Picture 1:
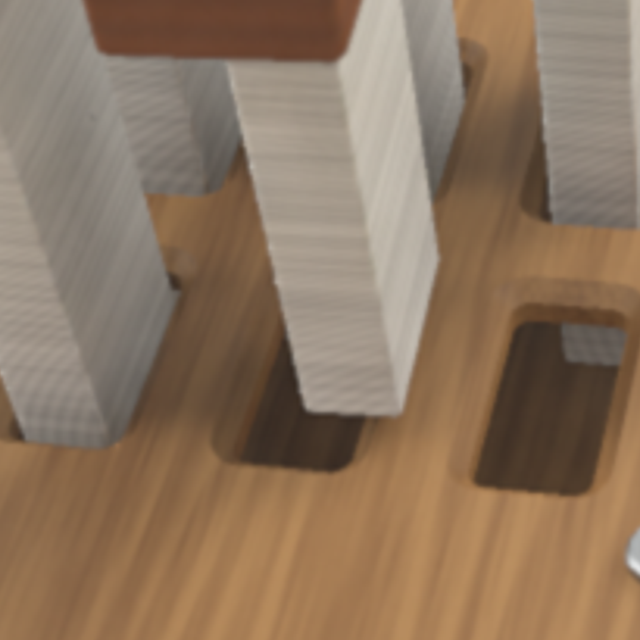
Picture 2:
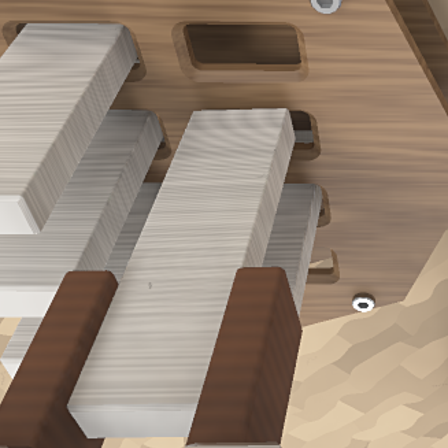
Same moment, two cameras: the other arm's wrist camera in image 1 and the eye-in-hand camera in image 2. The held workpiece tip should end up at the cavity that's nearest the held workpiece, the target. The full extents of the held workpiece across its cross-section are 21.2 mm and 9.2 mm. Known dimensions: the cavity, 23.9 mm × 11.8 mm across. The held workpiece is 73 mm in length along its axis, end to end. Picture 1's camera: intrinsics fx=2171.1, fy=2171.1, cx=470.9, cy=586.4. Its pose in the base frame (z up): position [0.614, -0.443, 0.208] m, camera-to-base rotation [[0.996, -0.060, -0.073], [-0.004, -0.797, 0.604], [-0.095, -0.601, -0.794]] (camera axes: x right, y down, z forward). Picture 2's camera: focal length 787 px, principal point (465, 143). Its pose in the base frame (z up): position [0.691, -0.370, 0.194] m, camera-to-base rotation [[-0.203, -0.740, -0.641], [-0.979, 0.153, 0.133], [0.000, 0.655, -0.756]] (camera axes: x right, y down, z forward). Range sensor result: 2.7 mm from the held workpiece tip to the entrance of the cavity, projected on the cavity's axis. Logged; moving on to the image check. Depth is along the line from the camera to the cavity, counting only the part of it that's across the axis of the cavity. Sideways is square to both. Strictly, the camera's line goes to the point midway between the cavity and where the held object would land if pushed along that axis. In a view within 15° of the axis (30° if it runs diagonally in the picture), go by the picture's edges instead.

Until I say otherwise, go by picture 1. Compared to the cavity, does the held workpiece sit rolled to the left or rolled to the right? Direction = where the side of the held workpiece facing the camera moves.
Right
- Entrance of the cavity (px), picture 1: (316, 361)
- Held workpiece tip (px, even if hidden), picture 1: (374, 336)
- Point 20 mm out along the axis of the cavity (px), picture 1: (282, 208)
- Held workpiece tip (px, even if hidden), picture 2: (245, 123)
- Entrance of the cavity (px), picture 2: (259, 135)
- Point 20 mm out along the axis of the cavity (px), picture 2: (240, 196)
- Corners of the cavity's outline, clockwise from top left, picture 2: (201, 115), (307, 116), (314, 155), (212, 154)
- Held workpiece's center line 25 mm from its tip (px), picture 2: (218, 203)
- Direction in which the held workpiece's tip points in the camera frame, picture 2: [0.01, -0.65, 0.76]
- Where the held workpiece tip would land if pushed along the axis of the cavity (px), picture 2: (248, 116)
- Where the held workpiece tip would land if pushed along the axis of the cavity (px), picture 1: (378, 355)
